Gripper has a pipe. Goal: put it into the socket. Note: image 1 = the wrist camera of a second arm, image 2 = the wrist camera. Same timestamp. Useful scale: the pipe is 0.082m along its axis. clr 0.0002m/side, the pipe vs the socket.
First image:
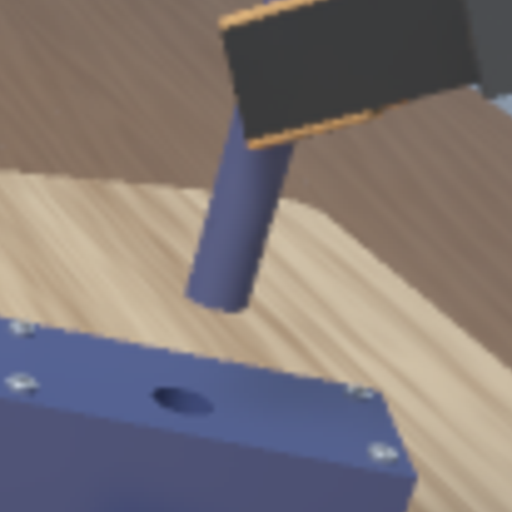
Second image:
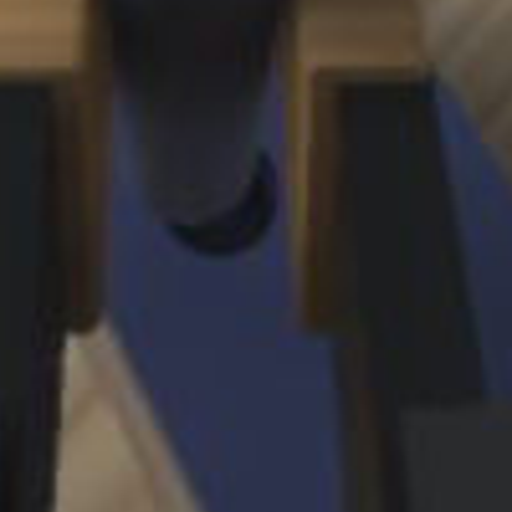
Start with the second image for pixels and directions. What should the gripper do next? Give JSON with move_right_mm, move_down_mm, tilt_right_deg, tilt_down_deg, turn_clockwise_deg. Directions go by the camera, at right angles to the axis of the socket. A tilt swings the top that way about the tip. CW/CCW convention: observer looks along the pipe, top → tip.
{"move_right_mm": 2.6, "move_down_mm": -1.3, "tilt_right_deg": -1, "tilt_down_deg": 1, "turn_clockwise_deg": 0}
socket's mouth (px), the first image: (182, 401)
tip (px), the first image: (216, 300)
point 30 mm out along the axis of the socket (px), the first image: (231, 242)
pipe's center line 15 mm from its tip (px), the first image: (240, 215)
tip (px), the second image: (188, 153)
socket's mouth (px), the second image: (218, 190)
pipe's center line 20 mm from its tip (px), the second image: (190, 81)
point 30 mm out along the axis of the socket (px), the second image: (221, 106)
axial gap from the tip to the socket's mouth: 20.5 mm
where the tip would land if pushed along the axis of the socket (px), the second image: (189, 206)
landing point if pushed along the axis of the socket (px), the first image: (183, 408)
